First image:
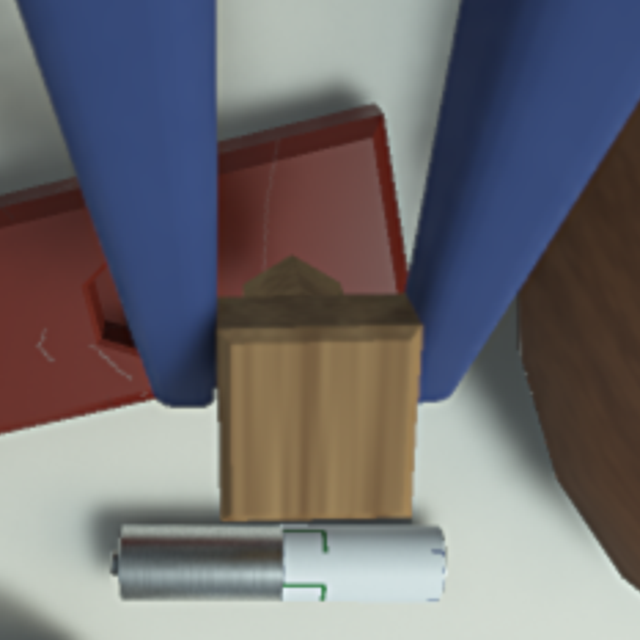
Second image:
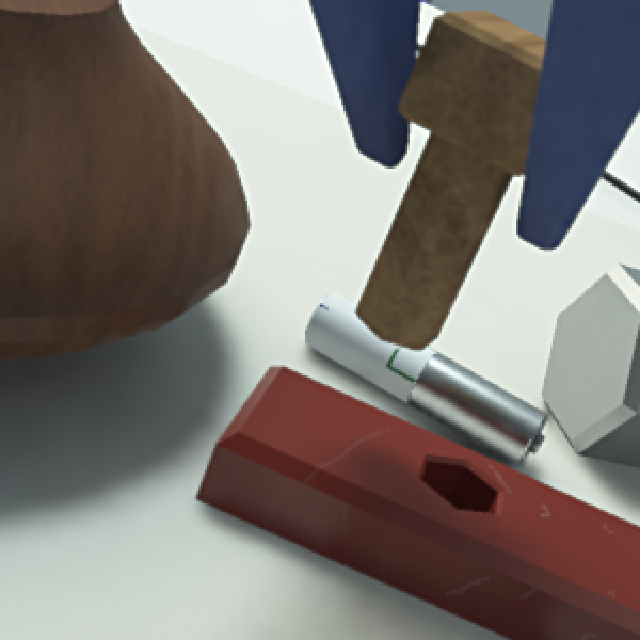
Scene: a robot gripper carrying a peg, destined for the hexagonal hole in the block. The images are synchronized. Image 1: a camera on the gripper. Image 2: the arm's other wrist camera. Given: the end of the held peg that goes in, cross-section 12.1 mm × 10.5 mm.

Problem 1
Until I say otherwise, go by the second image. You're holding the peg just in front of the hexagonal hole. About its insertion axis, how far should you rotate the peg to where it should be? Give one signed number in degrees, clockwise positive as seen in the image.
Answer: -11.8°

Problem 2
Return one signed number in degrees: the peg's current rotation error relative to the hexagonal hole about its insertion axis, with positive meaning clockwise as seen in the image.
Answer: 11.8

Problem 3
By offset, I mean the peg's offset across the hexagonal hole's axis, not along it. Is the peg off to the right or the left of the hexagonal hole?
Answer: It's off to the left.

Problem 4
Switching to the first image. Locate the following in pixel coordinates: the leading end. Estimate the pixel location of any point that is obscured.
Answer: (290, 309)

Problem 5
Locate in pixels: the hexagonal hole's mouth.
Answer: (139, 303)

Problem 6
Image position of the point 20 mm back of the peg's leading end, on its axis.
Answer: (303, 362)

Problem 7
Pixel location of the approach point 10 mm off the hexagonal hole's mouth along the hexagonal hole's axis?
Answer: (136, 325)

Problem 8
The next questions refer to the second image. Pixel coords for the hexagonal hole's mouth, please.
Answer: (462, 483)

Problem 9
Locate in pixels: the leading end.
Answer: (394, 330)

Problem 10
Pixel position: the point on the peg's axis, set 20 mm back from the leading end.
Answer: (454, 194)

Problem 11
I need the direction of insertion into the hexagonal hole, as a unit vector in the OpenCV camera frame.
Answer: [-0.37, 0.80, 0.48]

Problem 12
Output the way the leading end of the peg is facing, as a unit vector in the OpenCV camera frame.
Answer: [-0.37, 0.79, 0.48]

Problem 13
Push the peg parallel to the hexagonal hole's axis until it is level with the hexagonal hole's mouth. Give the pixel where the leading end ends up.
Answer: (349, 431)

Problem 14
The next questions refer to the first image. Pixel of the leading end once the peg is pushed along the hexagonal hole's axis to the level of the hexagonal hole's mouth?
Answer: (282, 273)
